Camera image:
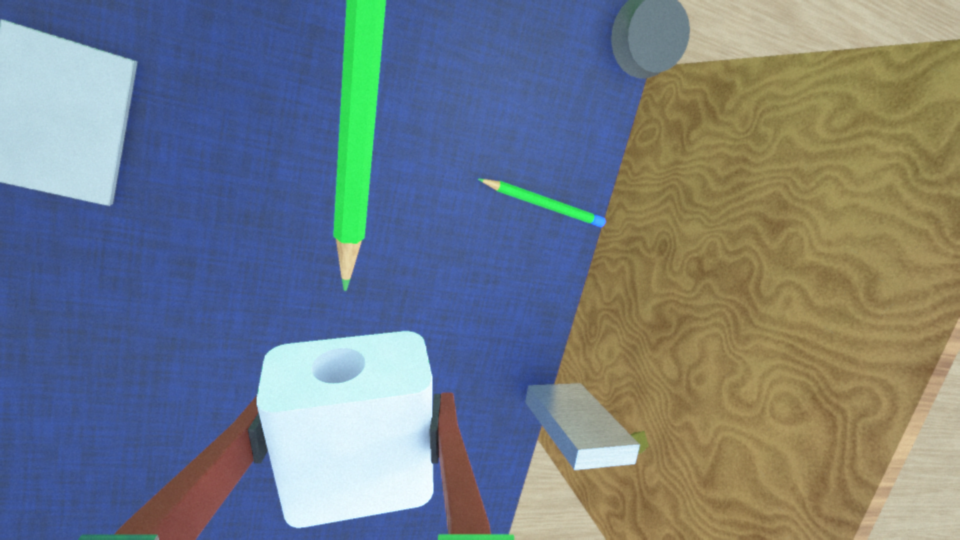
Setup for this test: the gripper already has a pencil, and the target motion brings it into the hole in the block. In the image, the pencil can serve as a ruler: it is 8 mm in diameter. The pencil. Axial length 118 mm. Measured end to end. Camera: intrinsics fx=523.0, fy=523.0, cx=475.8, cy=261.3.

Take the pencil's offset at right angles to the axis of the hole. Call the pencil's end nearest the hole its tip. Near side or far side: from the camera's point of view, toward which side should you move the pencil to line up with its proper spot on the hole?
Near side
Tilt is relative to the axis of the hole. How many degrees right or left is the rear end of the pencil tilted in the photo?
8° right.
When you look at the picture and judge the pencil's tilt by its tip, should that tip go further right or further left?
The tip should go further right.
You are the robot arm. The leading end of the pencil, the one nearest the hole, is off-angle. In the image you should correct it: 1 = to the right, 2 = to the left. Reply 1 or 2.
1
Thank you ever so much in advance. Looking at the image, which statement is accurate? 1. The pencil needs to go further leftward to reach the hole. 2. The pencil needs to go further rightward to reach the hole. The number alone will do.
1
